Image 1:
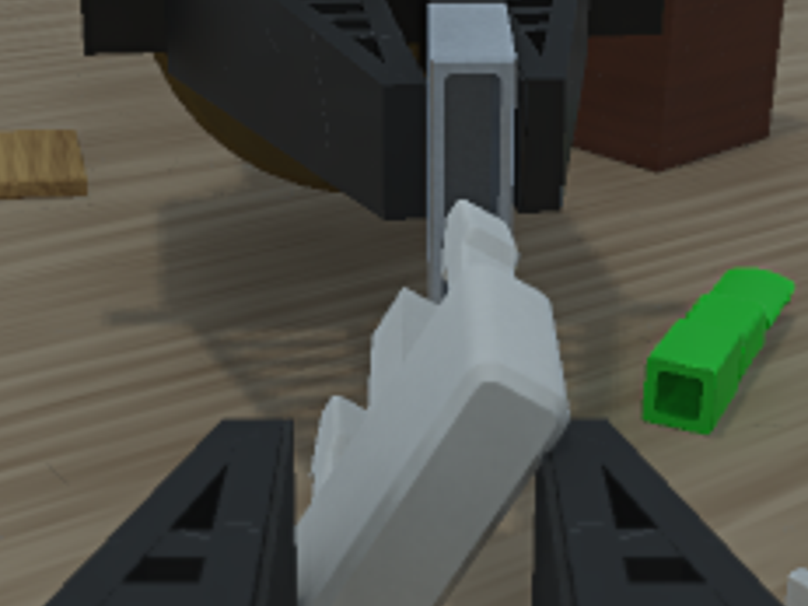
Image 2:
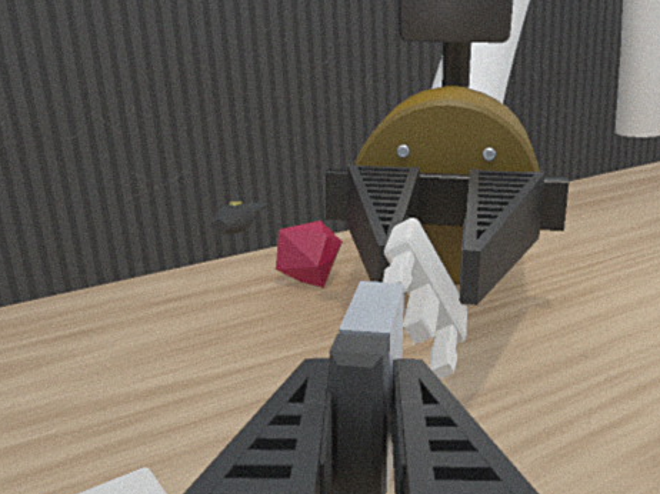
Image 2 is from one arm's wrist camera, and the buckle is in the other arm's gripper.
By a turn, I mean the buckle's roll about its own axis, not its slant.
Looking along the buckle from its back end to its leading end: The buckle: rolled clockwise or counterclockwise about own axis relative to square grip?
Clockwise
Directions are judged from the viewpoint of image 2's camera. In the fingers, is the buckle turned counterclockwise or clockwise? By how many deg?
30° counterclockwise
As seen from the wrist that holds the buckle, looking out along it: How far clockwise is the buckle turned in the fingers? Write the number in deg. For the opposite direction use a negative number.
30
